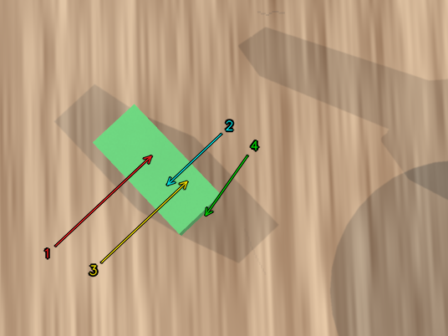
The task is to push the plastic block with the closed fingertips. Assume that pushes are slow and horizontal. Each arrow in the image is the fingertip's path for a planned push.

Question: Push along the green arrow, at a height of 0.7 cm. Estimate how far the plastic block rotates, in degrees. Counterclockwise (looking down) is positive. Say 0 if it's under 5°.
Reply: -29
